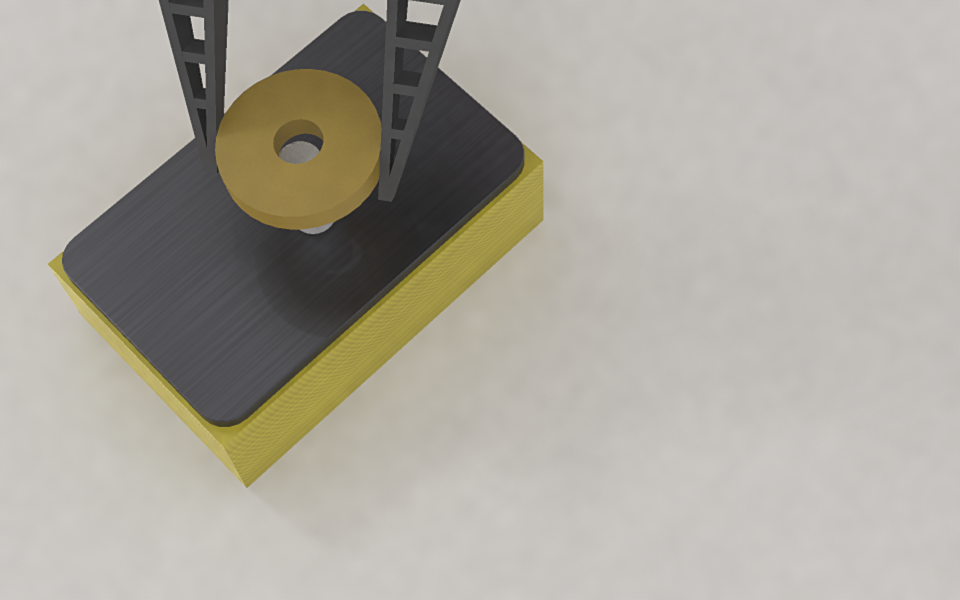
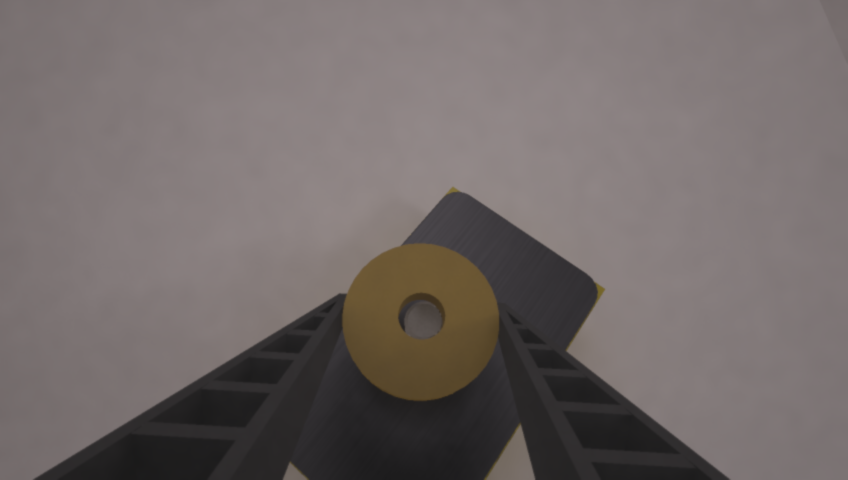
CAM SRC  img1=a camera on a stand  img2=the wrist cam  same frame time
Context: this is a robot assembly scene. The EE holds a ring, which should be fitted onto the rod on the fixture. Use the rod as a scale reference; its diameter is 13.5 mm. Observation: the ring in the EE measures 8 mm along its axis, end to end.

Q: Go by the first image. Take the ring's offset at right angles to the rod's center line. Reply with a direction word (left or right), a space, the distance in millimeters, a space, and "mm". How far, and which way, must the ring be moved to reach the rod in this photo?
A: left 1.7 mm

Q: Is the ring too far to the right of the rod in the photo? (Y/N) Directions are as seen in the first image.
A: Y

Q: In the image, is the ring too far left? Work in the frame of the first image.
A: No

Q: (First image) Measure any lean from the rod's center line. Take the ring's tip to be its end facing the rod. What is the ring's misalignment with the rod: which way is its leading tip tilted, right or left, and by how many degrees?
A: Right, 2 degrees

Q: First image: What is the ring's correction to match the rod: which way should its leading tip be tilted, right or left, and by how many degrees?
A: Left, 2 degrees

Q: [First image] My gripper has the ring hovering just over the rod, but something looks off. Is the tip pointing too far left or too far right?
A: Too far right.
